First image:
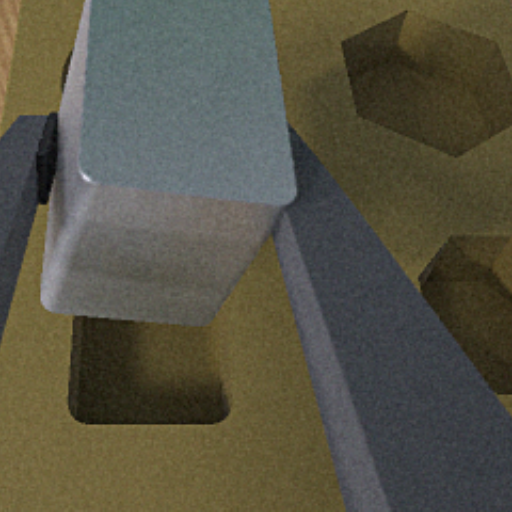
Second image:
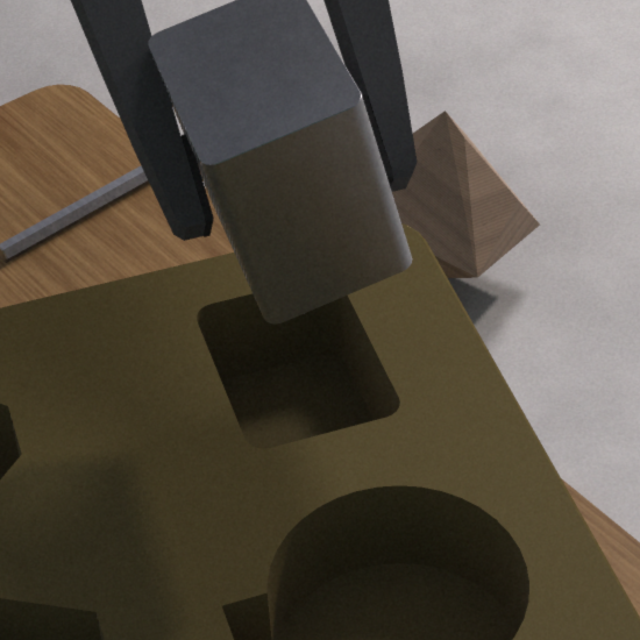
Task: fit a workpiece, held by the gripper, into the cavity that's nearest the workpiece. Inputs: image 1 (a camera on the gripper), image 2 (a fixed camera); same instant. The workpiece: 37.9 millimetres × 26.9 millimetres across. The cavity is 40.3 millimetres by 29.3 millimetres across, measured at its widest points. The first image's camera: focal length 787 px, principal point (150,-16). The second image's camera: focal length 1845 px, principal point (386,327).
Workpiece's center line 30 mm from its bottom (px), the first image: (174,97)
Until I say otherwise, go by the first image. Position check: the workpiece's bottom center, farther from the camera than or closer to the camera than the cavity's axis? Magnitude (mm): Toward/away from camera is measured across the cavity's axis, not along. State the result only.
Farther, 3.2 mm
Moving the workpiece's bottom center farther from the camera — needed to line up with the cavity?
No
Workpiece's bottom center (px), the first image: (130,204)
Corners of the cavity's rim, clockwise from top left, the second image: (191,308), (336,273), (406,412), (250,453)
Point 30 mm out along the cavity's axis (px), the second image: (287,236)
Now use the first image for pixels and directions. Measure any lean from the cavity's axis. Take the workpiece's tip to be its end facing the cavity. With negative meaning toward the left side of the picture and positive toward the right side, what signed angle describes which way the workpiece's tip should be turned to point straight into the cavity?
+13°
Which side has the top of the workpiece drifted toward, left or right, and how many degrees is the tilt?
Right, 13°
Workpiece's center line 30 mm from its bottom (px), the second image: (261,99)
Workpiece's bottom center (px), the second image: (308,229)
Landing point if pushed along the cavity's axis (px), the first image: (133,293)
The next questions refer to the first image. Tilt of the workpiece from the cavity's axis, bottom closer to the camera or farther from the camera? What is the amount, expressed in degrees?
Farther, 1°
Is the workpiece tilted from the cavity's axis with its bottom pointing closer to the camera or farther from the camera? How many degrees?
Farther, 1°
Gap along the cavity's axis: 33.2 mm
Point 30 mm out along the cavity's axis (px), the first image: (149,231)
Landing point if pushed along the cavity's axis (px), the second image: (316,365)
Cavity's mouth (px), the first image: (150,309)
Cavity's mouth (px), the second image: (295,358)
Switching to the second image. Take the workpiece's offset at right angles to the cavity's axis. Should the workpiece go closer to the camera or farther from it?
Farther
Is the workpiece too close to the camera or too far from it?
Too close
